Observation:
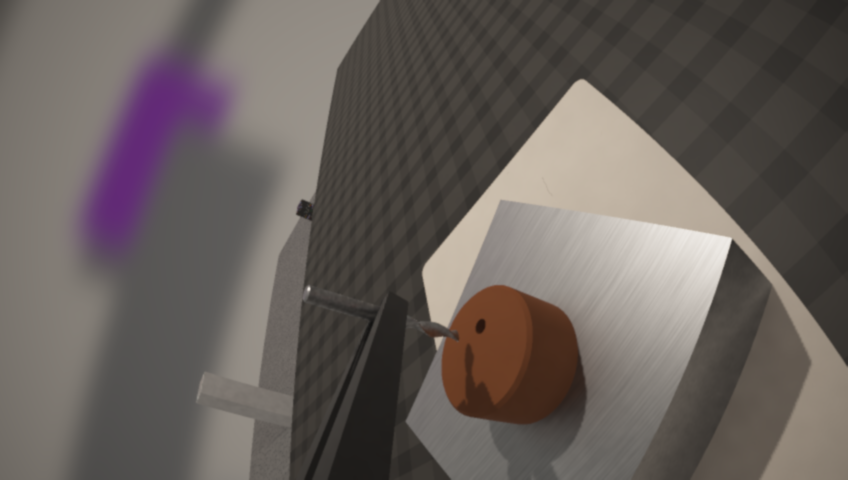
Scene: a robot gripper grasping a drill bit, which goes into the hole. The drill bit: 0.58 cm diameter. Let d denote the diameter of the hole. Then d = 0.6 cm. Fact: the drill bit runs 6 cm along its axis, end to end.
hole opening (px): (480, 326)
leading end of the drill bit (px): (456, 335)
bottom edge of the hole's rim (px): (478, 333)
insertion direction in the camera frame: [0.83, 0.35, 0.44]
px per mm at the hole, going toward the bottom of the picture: 2.7
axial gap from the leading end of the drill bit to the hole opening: 5.8 mm
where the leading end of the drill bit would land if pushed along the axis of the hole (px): (468, 339)
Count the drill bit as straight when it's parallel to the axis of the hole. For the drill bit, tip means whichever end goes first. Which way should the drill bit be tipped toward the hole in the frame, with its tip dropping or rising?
dropping
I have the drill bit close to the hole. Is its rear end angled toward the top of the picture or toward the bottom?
Bottom
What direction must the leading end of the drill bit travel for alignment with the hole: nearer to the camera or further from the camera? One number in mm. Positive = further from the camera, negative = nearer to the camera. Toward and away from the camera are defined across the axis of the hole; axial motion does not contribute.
-4.6
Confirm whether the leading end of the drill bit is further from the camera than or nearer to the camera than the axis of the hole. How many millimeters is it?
further, 4.6 mm
